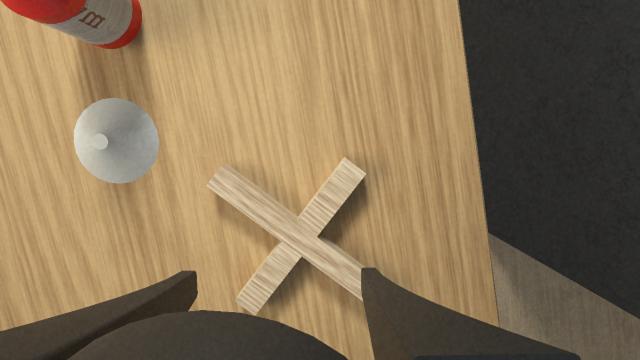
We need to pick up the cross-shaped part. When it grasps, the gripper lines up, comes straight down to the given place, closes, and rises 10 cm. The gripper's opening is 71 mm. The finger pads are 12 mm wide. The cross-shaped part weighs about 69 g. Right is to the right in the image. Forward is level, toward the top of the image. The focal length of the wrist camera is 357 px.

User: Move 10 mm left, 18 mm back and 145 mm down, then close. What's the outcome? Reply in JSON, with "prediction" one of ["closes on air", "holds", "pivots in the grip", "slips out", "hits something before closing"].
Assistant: {"prediction": "holds"}

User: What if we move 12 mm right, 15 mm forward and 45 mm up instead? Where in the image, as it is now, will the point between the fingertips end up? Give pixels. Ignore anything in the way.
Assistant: (300, 292)

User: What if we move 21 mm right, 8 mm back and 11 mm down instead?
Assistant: (326, 288)
